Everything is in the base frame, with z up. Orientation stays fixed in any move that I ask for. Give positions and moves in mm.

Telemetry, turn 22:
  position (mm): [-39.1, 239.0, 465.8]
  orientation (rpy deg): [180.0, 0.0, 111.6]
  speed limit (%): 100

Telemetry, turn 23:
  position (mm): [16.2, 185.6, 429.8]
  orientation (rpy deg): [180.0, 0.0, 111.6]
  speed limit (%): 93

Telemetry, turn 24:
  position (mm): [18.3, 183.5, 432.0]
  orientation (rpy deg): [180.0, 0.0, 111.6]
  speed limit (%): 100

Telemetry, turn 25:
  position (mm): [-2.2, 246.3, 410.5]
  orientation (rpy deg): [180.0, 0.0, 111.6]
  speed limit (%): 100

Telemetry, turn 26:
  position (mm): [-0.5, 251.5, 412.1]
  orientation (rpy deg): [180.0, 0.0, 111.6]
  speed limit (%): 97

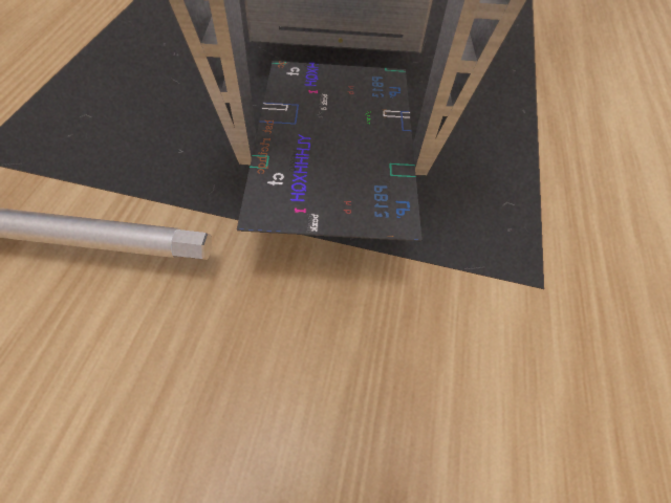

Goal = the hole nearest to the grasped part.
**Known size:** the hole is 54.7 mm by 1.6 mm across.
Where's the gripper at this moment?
[-0.5, 251.5, 412.1]
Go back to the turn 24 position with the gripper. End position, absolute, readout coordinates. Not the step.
[18.3, 183.5, 432.0]
